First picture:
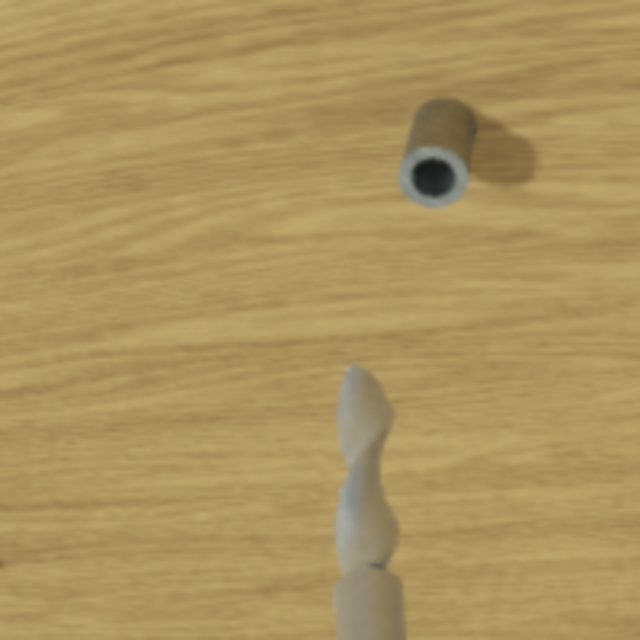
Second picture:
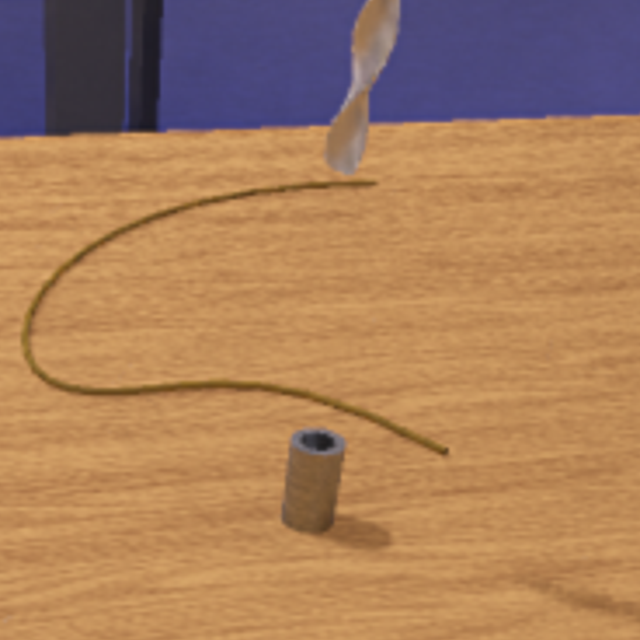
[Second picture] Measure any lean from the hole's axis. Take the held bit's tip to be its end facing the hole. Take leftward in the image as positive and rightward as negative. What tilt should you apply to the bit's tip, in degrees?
-8°
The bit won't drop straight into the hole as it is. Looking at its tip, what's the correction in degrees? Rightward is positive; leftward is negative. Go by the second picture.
+8°
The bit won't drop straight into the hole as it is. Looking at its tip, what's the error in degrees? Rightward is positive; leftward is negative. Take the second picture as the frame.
-8°
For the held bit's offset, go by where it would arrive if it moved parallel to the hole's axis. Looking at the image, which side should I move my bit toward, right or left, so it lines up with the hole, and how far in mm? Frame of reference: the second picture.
Right, 4.3 mm
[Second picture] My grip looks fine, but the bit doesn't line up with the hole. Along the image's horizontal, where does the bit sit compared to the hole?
To the left of it.
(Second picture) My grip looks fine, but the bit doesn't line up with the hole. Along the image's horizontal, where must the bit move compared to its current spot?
To the right of it.
